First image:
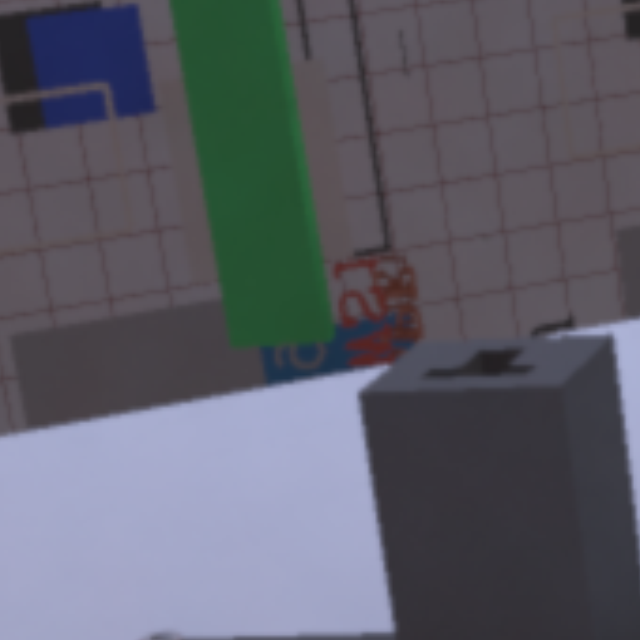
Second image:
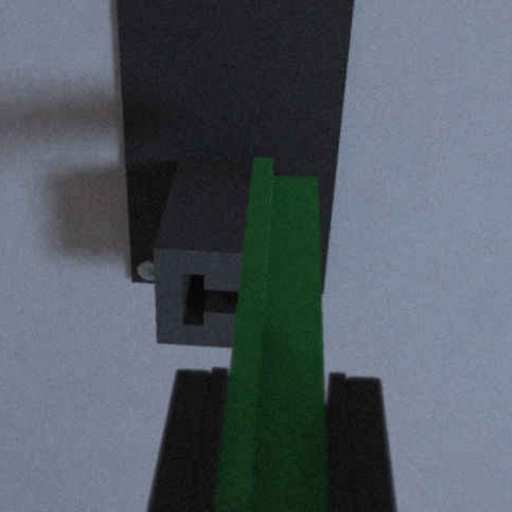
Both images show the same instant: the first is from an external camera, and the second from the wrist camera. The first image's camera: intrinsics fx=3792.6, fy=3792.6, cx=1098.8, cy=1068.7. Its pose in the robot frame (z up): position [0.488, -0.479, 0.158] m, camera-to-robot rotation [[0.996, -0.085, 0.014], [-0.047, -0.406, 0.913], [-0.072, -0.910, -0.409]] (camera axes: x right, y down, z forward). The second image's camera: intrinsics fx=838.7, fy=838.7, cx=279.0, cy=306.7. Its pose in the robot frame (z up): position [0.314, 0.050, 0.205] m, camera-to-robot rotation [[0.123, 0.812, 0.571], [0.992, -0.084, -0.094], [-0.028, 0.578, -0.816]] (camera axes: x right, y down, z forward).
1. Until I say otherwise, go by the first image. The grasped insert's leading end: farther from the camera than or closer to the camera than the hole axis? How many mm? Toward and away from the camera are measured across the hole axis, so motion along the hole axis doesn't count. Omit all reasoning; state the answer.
farther, 24.5 mm
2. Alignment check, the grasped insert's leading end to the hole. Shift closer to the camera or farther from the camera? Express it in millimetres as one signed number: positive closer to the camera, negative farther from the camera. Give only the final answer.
24.5
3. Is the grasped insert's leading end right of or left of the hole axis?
left
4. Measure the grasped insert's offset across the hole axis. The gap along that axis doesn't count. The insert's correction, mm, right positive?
24.7 mm
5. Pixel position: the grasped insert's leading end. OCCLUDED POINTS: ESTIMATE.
[294, 333]
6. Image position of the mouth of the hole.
[488, 362]
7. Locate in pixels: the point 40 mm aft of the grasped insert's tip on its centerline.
[242, 32]
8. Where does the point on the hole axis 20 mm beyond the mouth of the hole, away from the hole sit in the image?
[466, 209]
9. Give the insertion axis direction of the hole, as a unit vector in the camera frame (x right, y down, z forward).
[0.07, 0.91, 0.41]
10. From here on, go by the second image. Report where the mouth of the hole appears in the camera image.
[213, 301]
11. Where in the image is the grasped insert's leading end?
[285, 187]
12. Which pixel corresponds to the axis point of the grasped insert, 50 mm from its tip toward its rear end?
[279, 327]
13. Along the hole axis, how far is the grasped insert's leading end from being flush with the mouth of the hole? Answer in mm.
1.5 mm
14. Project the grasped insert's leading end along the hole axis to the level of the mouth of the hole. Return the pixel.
[285, 184]
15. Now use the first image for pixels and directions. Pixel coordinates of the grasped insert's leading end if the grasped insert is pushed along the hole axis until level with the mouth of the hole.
[295, 344]
